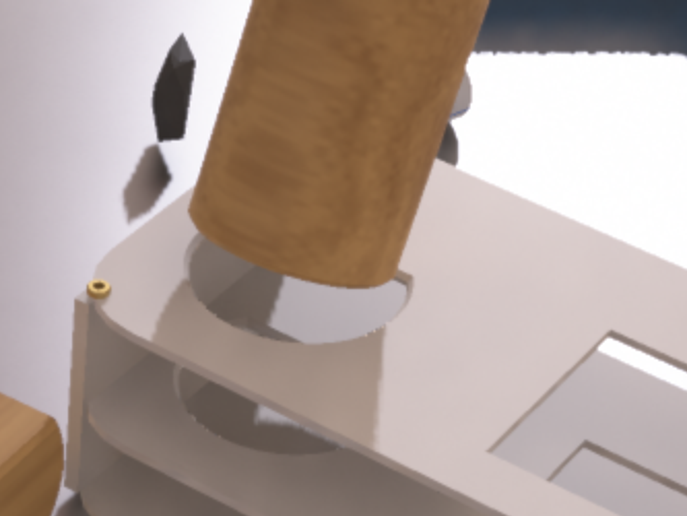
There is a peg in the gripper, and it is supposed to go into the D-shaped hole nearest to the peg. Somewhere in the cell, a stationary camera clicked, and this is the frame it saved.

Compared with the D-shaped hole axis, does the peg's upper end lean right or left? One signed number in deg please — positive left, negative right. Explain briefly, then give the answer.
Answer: Lower end at (289, 247)
30 mm back along its center line: (344, 78)
If it were straight, that would be at (308, 95)
The difference has a component of 34.3 px right
At about 6.08 px/mm, that's 34.3 / 6.08 = 5.6 mm
Its upper end leans asin(5.6 / 30) = 11° that way, so its lower end points left
Answer: -11
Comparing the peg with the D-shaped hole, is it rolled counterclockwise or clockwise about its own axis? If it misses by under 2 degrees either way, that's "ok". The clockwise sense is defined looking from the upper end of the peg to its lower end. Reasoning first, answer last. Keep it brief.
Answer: Across its lower end, its midline runs from (209, 208) to (372, 287)
Matched to the D-shaped hole, that would run from (206, 209) to (375, 287)
So it's rolled about 3° clockwise
Answer: Clockwise
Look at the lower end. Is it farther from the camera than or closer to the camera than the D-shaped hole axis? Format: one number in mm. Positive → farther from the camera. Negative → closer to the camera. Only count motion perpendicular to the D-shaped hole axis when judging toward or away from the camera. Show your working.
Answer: Lower end at (289, 247), D-shaped hole at (298, 272)
Gap along the axis ≈ 6.0 mm
Pushed straight in, it lands at (286, 276)
Its miss has a component of 5.6 px closer to the camera
Scale that way ≈ 3.45 px/mm
Offset = 5.6 / 3.45 = 1.6 mm
Answer: -1.6
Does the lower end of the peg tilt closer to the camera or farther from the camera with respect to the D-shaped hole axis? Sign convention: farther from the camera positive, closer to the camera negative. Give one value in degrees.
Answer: -20
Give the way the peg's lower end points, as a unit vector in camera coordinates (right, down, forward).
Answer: [-0.27, 0.85, 0.45]
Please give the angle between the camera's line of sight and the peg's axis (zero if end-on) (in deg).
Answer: 75
